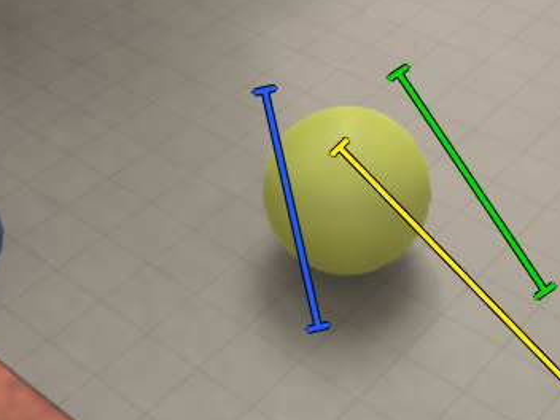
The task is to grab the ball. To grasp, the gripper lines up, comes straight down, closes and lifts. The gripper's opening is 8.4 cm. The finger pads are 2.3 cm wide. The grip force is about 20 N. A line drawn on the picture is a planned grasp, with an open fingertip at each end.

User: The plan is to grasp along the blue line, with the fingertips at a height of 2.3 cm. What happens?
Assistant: It's held firmly, and lifts cleanly.
